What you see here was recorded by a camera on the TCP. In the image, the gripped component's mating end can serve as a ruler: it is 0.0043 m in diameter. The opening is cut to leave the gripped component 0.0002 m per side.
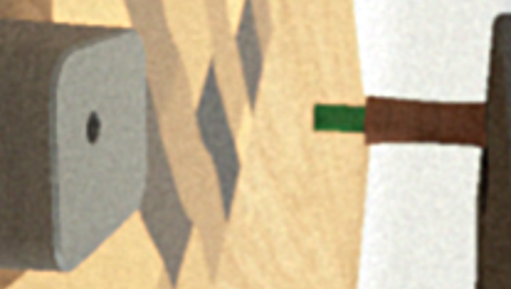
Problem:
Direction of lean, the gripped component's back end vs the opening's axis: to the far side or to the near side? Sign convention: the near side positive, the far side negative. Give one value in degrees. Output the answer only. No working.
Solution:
-3
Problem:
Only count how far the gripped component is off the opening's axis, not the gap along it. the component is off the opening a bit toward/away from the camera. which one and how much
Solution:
away, 4.5 mm
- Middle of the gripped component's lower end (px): [313, 117]
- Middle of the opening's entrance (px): [93, 127]
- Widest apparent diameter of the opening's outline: 33 px
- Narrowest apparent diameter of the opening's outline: 13 px
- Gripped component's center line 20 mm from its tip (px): [447, 123]
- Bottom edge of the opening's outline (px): [92, 143]
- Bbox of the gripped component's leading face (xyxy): [311, 102, 314, 131]
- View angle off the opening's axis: 69°
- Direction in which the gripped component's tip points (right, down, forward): [-0.99, -0.05, -0.11]
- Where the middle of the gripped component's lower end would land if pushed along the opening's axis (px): [107, 104]
